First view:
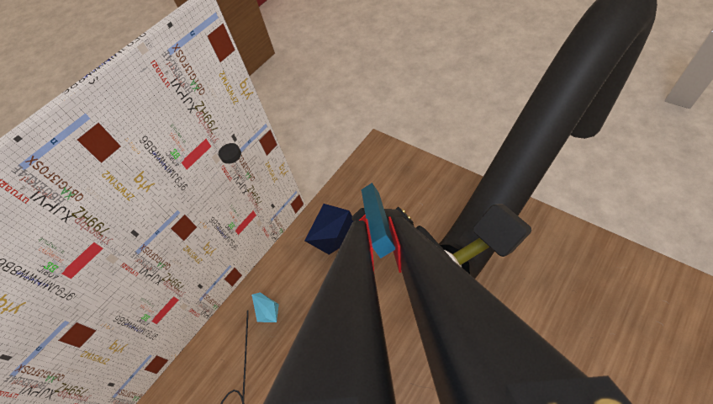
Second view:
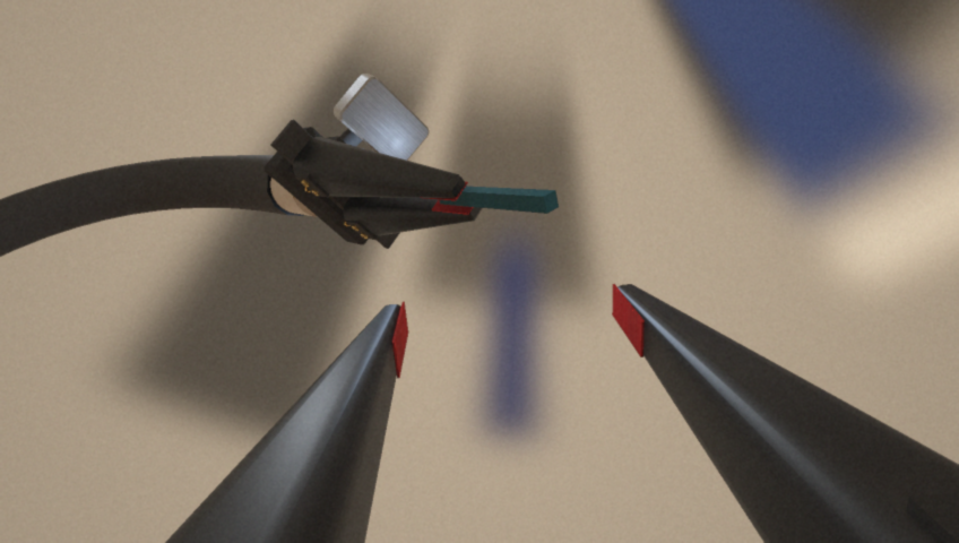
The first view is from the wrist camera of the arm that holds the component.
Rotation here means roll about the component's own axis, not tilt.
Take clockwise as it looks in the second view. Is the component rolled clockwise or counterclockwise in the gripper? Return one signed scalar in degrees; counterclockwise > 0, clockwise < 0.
-29
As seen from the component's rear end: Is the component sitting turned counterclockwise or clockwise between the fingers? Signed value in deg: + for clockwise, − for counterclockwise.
-29
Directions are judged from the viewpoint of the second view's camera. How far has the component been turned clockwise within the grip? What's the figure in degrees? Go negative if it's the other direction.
+29
